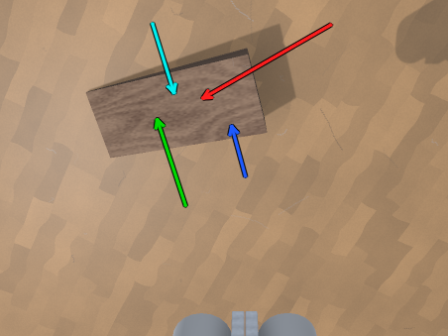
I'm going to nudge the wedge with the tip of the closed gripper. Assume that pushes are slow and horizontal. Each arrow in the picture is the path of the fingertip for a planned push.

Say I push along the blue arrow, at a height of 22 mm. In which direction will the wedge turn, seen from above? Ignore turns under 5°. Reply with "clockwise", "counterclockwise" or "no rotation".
counterclockwise
